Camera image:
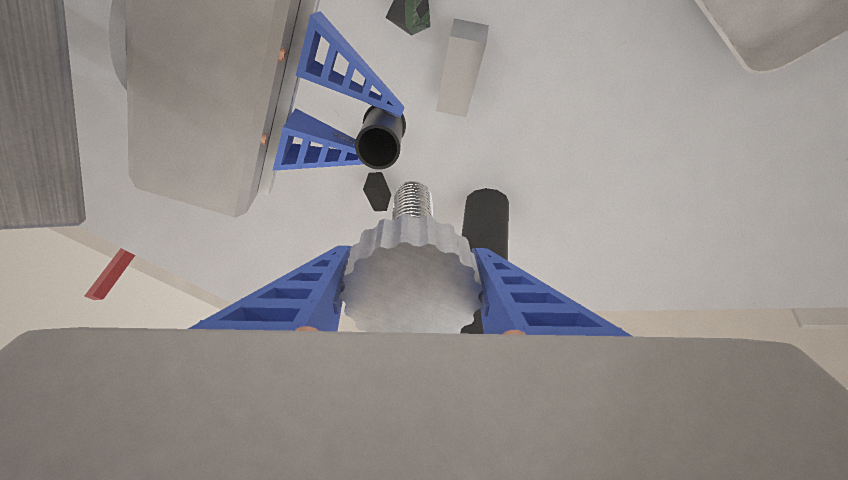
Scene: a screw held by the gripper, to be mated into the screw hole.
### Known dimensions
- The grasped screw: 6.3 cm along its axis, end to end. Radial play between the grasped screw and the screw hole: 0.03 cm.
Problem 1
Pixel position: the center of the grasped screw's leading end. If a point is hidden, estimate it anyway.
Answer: (413, 197)
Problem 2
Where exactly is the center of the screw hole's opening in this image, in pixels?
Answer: (377, 147)
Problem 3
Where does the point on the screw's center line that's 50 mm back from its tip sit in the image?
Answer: (411, 271)
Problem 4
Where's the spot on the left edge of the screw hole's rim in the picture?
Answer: (358, 144)
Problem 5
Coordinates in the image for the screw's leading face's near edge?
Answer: (415, 181)
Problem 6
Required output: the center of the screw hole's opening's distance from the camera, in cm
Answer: 14.8 cm
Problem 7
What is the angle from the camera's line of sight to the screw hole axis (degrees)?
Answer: 19.2°
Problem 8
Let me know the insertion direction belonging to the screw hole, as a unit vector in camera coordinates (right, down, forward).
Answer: [0.01, -0.57, 0.82]
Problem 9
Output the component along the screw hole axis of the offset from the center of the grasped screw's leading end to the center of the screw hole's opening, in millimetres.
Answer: 11.9 mm
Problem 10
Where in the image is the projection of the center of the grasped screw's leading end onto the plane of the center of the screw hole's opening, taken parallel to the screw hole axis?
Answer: (413, 185)
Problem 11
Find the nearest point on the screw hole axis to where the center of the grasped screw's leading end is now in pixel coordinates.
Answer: (374, 157)
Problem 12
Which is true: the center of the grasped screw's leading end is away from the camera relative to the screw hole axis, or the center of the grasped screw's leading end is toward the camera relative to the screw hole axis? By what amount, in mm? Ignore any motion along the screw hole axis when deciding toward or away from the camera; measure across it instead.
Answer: away, 14.6 mm
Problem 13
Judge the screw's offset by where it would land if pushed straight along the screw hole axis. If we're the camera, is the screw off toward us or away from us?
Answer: away from us
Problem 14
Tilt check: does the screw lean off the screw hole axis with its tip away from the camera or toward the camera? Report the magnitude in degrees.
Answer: 0.0°
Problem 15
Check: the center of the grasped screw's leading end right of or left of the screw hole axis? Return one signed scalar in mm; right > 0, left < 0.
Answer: +17.7
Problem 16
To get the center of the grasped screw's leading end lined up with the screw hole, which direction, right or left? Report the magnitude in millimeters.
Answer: left, 17.7 mm
